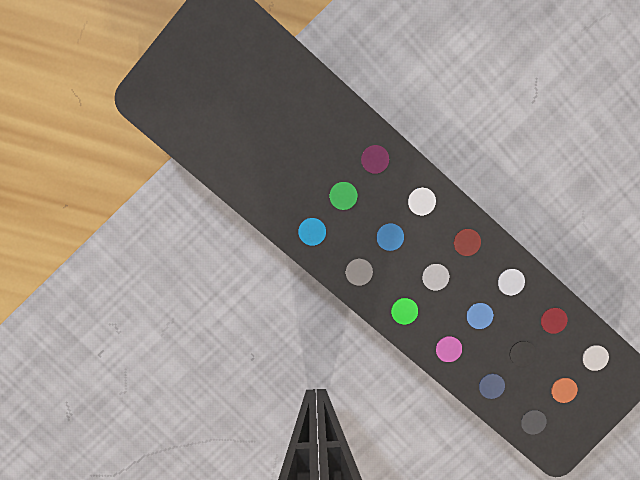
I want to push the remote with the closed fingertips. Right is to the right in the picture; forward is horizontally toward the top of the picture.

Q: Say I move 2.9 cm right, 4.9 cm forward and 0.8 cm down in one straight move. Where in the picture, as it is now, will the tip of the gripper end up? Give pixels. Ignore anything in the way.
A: (415, 241)

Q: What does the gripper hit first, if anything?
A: The remote

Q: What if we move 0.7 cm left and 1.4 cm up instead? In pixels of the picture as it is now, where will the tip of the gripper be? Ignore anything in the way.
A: (290, 444)
